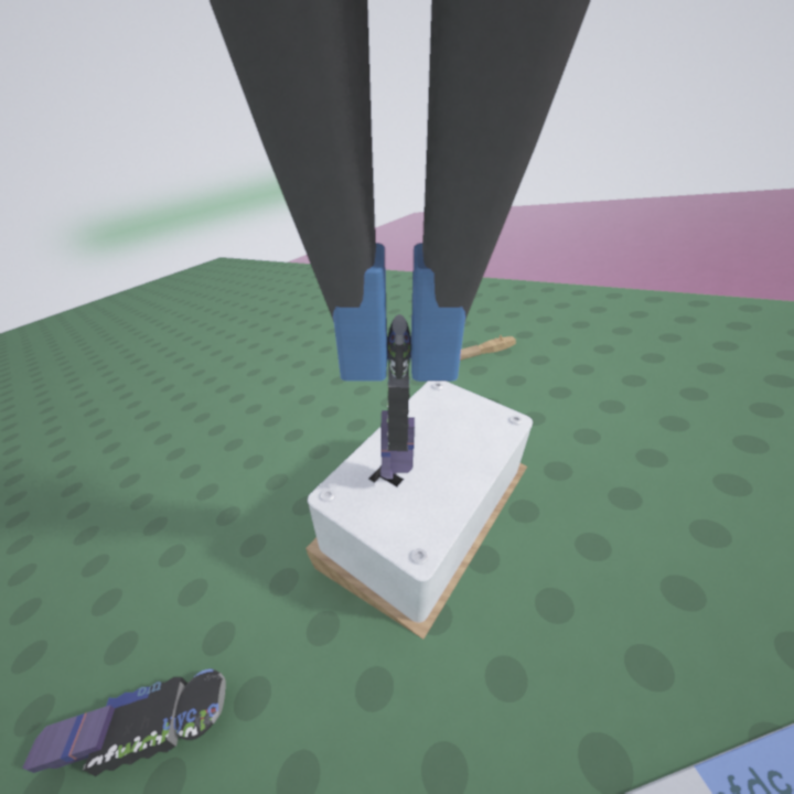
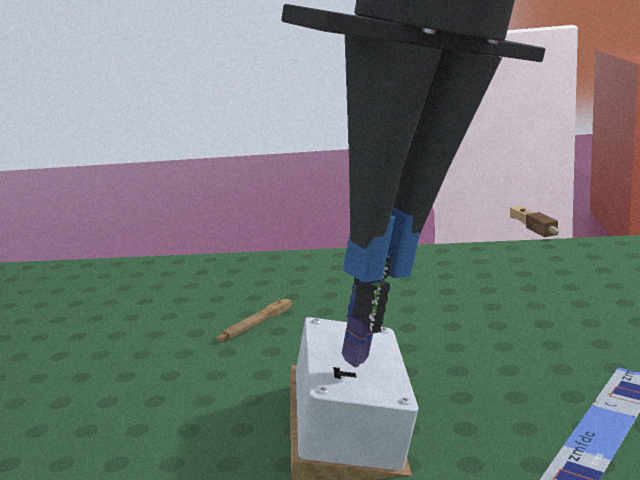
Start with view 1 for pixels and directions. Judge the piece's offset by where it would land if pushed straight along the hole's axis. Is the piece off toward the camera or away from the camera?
toward the camera
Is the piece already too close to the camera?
Yes
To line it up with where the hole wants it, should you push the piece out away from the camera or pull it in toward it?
Push out
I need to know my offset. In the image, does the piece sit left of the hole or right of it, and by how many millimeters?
Right of it, 2.8 mm
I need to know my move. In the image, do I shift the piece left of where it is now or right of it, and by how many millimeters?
Left of it, 2.8 mm
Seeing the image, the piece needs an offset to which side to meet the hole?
The left
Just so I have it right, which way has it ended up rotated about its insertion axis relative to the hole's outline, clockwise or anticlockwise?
Anticlockwise
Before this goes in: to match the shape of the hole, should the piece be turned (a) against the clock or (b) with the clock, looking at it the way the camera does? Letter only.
b
